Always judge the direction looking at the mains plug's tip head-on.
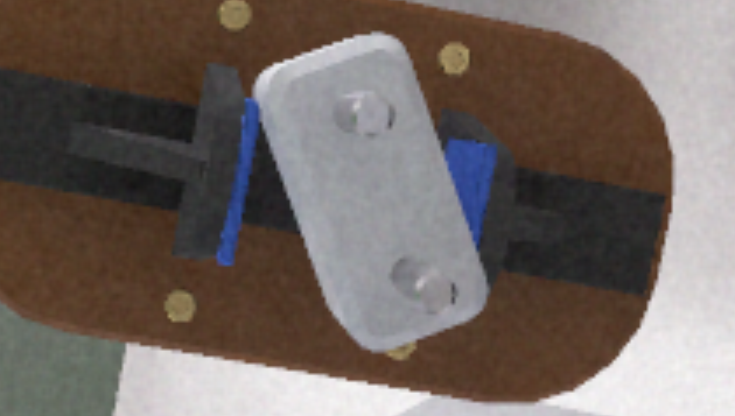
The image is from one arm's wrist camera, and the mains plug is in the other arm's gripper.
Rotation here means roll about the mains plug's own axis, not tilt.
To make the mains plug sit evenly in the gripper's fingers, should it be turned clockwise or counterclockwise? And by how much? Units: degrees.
clockwise, 31°
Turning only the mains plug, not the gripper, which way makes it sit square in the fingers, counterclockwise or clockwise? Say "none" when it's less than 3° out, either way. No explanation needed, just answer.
clockwise
